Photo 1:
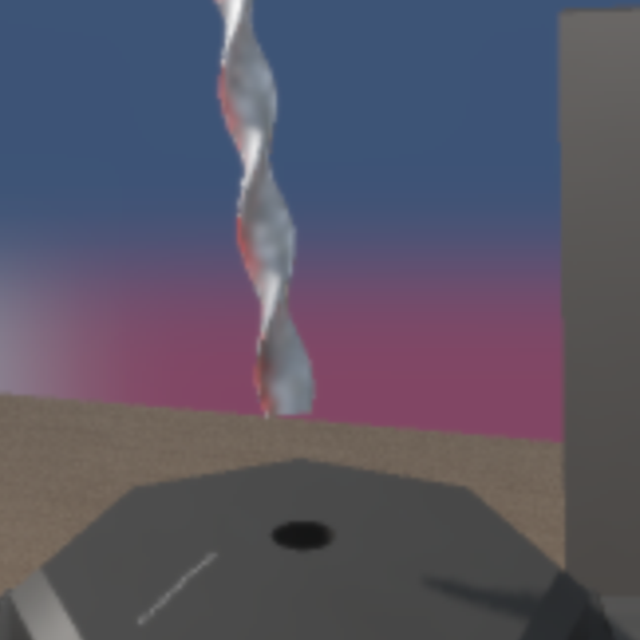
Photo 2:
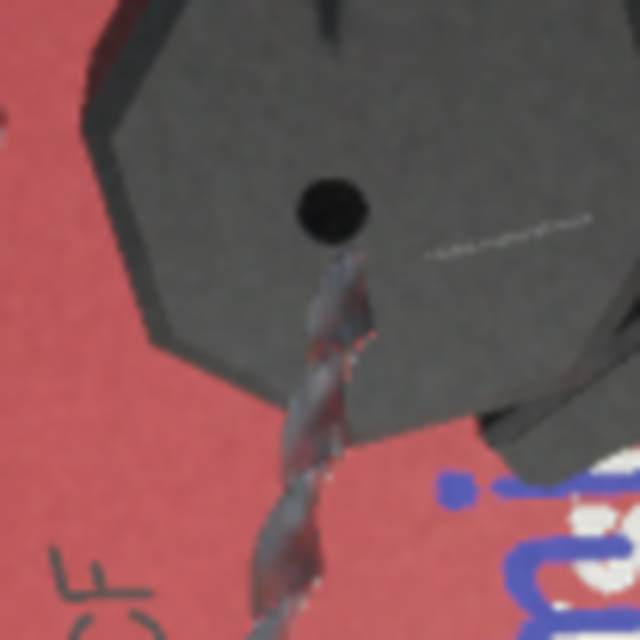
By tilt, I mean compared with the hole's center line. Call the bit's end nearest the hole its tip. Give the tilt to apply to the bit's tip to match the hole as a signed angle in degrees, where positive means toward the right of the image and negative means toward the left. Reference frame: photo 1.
-7°
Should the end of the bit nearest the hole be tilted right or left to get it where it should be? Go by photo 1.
left
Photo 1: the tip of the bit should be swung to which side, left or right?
left
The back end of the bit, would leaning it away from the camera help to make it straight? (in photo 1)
No
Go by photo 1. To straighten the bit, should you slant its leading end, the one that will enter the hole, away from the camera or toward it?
away
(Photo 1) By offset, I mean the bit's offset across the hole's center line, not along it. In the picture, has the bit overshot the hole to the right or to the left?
It has overshot to the left.
